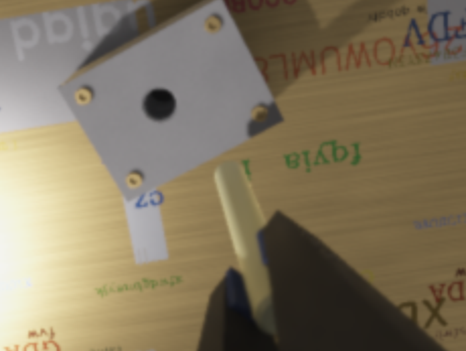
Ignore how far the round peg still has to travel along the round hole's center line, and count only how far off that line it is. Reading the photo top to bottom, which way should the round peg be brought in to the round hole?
Toward the top
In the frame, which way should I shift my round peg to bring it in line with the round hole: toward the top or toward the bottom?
top
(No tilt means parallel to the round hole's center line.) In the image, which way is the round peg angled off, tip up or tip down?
Tip up
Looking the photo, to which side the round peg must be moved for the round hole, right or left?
Left
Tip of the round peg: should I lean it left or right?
Right.
